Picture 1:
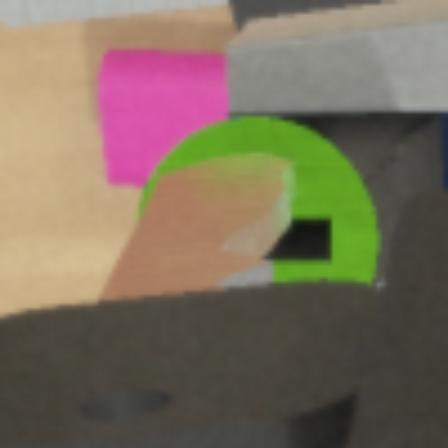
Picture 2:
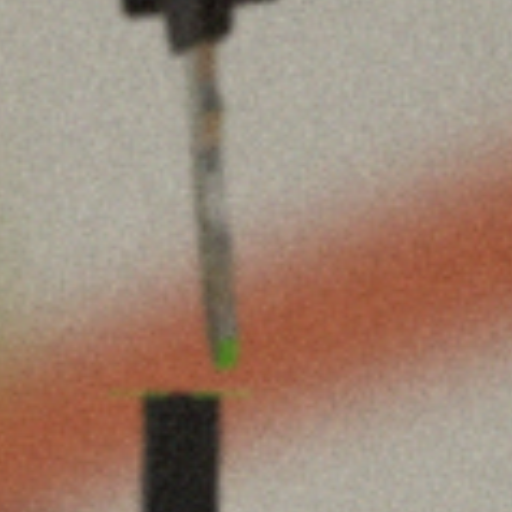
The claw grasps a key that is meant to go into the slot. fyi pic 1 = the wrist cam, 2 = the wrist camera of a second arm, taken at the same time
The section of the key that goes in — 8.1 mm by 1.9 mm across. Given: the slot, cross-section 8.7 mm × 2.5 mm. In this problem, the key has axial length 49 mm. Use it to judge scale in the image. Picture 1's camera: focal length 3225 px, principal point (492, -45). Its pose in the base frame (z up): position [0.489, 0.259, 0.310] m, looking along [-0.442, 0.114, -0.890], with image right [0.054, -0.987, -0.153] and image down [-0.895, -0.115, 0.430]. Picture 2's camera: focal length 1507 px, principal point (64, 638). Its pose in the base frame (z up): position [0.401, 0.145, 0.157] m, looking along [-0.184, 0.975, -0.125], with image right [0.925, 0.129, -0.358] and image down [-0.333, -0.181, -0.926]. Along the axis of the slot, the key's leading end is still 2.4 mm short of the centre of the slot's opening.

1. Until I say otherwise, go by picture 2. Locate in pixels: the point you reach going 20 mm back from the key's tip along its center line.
(208, 149)
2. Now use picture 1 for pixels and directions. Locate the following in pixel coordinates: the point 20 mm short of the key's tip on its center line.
(199, 270)
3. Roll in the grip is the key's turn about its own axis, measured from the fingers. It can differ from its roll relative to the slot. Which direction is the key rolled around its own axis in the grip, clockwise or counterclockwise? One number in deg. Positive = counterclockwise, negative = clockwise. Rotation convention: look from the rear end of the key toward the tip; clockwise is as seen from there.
9.8
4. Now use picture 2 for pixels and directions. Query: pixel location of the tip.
(224, 367)
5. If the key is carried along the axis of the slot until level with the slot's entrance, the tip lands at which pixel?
(224, 392)
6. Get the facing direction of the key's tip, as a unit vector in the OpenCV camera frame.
[0.11, 0.96, 0.27]
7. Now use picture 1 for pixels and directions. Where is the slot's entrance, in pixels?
(256, 239)
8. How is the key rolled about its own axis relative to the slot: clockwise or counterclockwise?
counterclockwise
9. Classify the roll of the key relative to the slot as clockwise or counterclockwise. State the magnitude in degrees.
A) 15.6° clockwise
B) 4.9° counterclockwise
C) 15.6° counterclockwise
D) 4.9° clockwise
B
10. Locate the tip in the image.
(241, 170)
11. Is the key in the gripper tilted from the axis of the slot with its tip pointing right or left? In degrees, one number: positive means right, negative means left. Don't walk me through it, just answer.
-5.5
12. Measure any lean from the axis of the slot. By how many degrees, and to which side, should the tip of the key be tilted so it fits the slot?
5.5° to the right
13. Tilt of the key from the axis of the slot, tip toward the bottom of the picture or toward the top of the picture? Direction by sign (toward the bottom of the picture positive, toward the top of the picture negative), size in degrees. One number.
-6.0
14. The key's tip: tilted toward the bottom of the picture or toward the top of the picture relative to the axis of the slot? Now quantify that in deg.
6.0° up
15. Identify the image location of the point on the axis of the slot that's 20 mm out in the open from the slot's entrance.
(178, 304)
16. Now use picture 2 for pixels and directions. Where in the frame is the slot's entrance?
(180, 393)
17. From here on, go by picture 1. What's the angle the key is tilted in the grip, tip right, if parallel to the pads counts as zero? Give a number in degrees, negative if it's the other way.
0.0
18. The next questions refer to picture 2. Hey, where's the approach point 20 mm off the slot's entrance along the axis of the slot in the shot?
(183, 176)
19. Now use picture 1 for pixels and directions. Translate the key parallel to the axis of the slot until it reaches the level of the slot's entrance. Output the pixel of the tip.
(250, 164)
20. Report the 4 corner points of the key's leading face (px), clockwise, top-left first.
(218, 156), (260, 152), (265, 184), (222, 189)
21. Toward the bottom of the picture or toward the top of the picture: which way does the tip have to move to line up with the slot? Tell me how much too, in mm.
4 mm down
